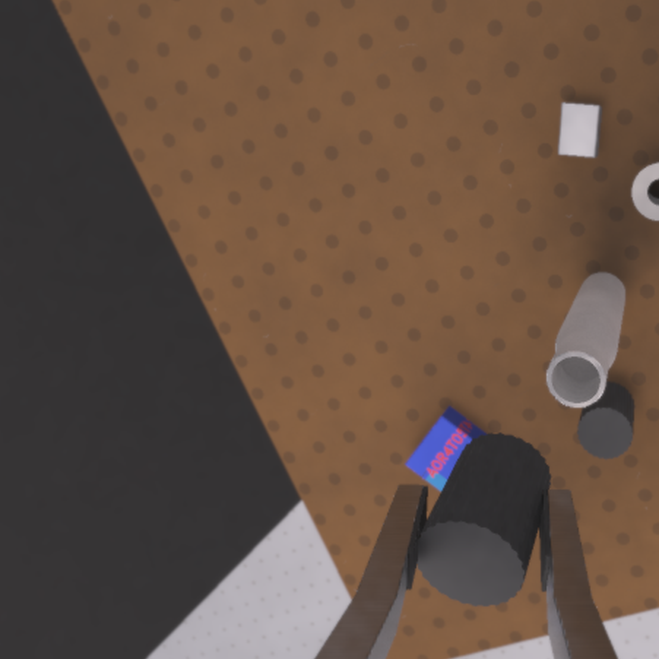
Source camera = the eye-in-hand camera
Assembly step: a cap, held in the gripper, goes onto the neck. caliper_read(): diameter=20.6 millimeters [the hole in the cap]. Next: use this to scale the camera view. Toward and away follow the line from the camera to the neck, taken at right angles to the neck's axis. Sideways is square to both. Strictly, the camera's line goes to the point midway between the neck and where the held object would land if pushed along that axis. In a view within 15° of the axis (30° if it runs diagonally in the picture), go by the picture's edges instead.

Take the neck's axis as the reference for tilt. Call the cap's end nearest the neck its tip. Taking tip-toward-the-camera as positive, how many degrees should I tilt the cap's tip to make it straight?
-11 degrees
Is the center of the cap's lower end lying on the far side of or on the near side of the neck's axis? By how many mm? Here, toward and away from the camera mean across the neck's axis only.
19.0 mm to the far side
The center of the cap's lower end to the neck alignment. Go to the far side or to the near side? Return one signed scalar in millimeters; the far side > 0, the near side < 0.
-19.0
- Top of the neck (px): (575, 380)
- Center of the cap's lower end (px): (504, 471)
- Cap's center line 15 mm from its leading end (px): (487, 516)
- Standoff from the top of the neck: 29.1 mm
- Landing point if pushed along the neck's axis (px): (527, 419)
